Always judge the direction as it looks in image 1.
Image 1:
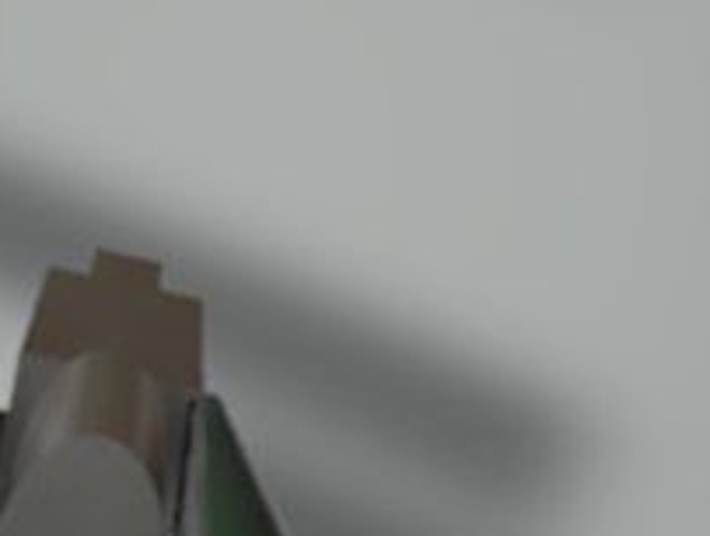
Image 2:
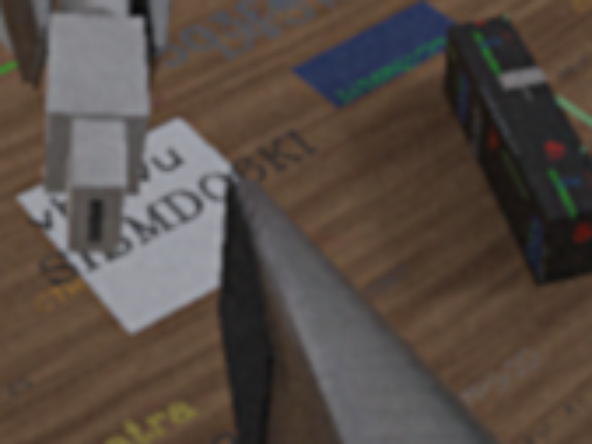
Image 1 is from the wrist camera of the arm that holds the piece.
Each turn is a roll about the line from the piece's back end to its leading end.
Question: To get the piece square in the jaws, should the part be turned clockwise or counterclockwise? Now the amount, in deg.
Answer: 11.7° counterclockwise
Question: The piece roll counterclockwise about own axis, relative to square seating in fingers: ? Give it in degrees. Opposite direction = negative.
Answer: -11.7
